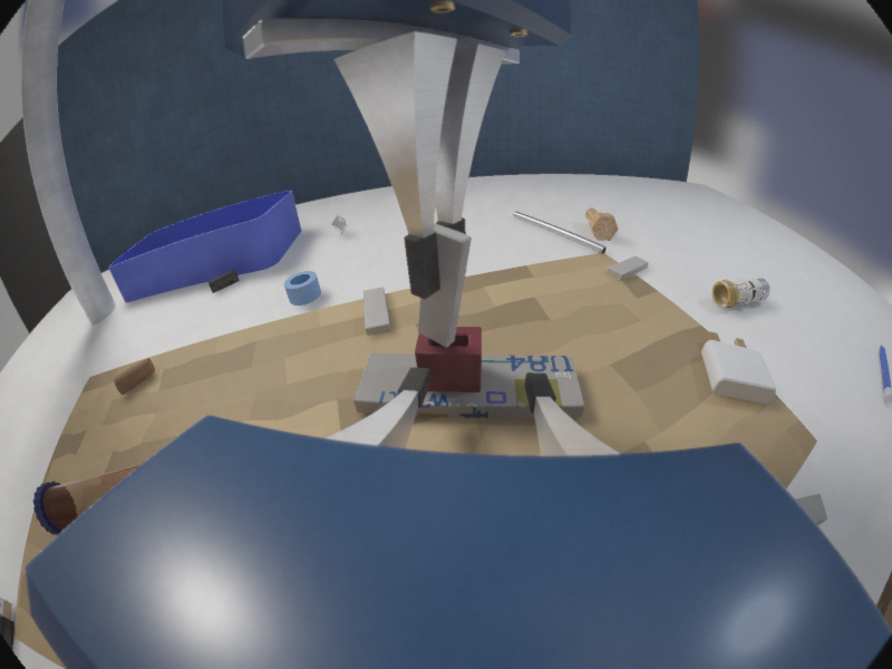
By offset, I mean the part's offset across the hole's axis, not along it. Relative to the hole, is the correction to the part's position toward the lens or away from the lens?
Away from the lens

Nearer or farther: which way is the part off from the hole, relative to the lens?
Nearer

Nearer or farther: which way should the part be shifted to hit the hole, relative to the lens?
Farther

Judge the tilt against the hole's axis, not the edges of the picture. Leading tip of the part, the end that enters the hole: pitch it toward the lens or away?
Toward the lens

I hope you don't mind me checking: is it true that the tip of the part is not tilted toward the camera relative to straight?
Yes

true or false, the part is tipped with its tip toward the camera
false

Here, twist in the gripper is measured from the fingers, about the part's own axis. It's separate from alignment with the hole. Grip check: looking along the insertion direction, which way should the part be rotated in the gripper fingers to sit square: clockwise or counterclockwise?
Clockwise

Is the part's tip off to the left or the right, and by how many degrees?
The left, 9.3°

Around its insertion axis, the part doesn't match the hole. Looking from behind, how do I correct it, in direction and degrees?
Counter-clockwise by 28.6°

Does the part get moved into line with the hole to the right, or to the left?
right
